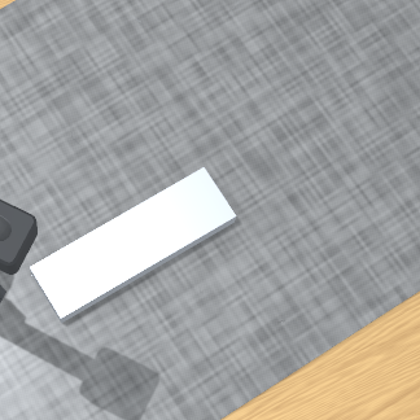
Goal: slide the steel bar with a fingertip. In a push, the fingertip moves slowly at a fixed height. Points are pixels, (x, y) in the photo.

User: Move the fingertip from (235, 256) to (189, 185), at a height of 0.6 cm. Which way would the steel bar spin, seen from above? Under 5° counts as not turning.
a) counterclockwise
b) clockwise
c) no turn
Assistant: a
